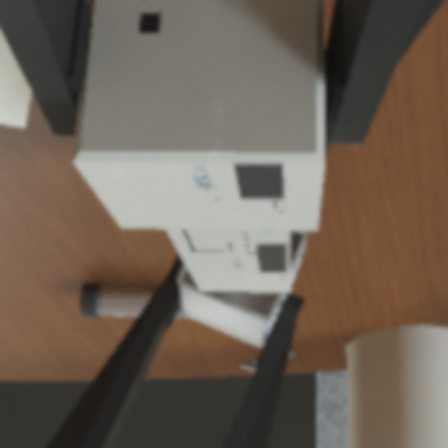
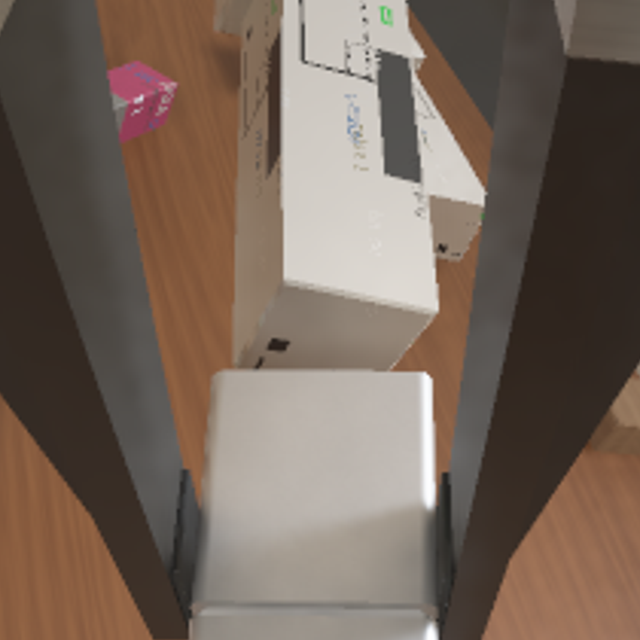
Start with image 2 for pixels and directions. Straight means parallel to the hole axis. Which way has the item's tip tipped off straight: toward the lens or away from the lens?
Away from the lens, by 4.5°.
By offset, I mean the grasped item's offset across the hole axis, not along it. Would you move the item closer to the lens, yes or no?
No
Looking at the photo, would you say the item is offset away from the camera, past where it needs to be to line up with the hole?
No
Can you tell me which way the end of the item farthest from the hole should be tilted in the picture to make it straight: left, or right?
Right
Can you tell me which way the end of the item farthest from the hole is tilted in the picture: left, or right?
Left
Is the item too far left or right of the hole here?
right
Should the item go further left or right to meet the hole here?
left
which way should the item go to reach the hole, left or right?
left
